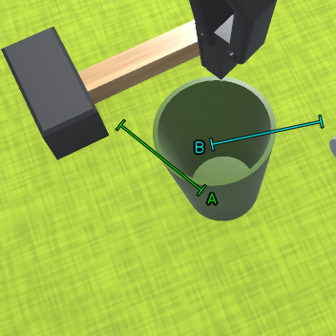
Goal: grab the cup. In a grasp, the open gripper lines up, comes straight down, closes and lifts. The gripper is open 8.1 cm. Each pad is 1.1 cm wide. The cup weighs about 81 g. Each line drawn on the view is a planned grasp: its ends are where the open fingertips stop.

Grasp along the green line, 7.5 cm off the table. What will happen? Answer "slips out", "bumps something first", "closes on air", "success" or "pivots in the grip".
bumps something first
